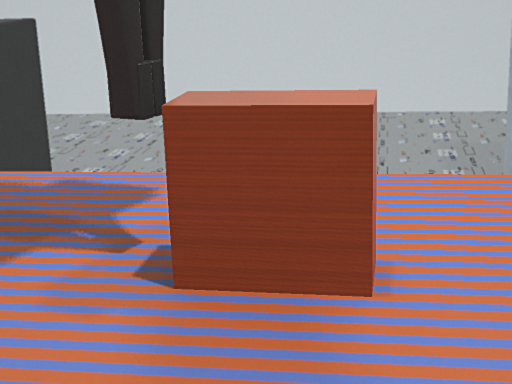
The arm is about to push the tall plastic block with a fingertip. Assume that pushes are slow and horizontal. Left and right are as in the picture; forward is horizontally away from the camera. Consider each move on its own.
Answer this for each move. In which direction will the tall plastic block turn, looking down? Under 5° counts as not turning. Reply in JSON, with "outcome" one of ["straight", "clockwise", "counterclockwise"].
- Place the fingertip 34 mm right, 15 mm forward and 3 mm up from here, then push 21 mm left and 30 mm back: {"outcome": "counterclockwise"}
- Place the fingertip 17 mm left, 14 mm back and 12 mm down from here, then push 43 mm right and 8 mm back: {"outcome": "straight"}
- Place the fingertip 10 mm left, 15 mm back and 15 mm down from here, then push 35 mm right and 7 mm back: {"outcome": "straight"}
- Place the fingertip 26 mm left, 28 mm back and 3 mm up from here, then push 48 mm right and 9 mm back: {"outcome": "counterclockwise"}
